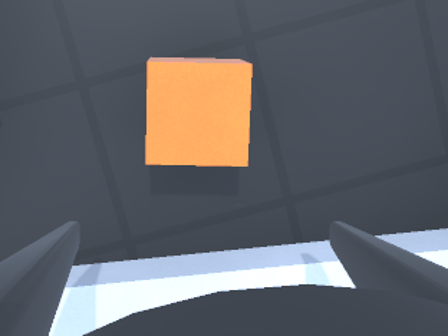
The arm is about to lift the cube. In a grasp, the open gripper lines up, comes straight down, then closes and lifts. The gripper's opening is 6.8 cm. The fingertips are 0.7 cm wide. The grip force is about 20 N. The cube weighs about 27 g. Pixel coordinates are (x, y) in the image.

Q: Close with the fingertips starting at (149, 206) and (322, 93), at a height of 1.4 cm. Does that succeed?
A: No.
